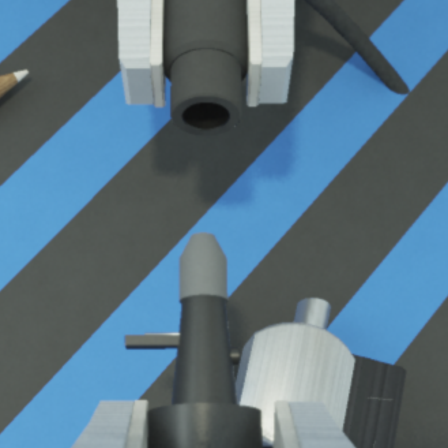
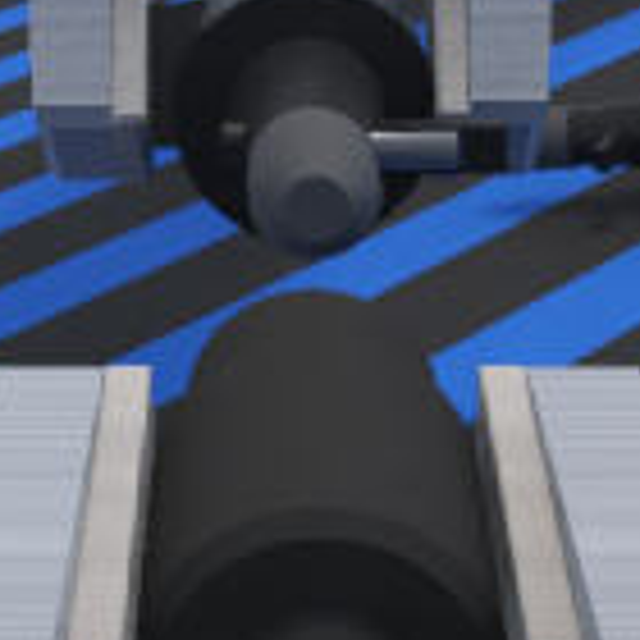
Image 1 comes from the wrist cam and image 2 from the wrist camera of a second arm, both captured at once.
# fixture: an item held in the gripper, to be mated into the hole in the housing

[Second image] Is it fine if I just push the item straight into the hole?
No. Swing the item's rear end 6° to the near side, pivoting on its tip. Shift the item 0.7 mm left and 2.2 mm to the far side. Then slide it straight in.
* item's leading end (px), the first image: (202, 236)
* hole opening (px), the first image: (206, 116)
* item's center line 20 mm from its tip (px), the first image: (203, 342)
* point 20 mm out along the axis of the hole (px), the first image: (206, 207)
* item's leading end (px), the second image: (316, 209)
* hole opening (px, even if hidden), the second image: (312, 404)
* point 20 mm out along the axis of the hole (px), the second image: (308, 280)
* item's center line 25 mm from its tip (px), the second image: (308, 134)
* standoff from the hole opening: 27.3 mm
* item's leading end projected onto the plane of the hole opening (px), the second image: (323, 368)
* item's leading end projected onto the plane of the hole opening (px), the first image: (202, 110)
